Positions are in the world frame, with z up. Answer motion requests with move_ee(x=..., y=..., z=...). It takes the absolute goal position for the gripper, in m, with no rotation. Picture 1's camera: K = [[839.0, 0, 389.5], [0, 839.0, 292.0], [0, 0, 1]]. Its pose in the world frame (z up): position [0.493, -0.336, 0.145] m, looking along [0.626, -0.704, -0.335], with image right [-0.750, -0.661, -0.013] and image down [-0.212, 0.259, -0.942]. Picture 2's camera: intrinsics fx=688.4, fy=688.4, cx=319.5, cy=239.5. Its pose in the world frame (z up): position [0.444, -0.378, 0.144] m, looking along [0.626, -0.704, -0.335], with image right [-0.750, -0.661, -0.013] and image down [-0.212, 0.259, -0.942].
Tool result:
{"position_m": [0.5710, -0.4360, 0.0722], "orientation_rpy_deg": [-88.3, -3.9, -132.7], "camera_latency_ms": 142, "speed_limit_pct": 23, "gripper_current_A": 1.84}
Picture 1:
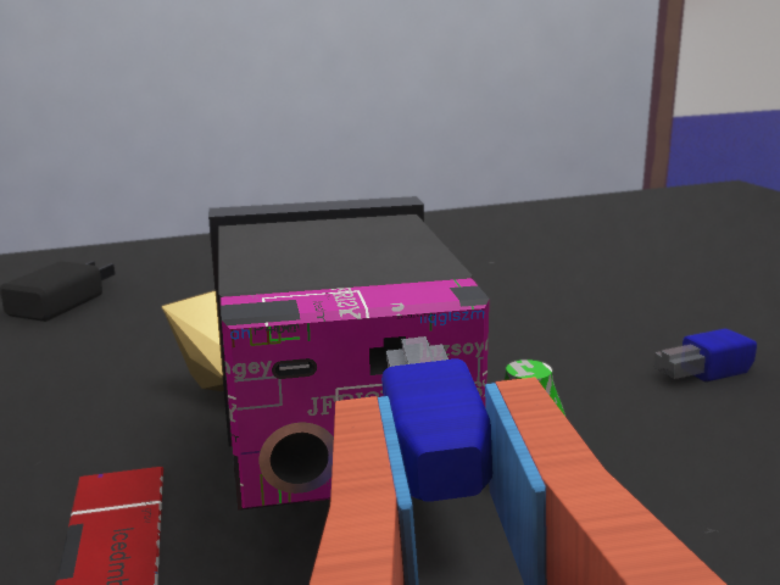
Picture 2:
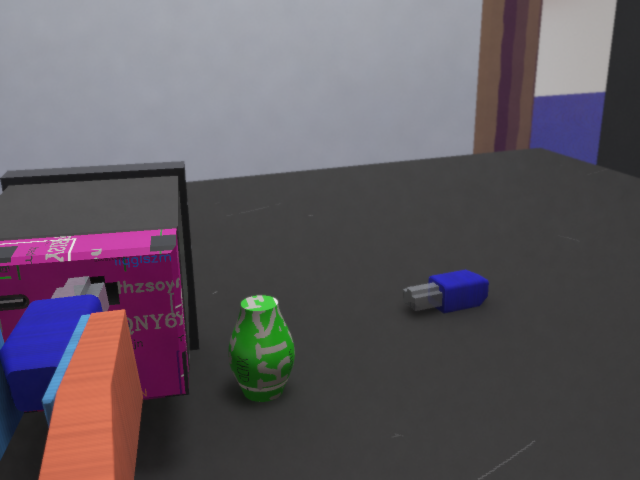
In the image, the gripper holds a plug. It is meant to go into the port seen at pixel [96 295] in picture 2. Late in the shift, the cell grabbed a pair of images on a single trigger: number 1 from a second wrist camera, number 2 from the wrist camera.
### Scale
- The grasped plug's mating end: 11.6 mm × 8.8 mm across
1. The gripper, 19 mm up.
move_ee(x=0.5710, y=-0.4360, z=0.0912)

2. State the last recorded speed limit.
23%

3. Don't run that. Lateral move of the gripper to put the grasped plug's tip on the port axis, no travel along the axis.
move_ee(x=0.5711, y=-0.4359, z=0.0632)
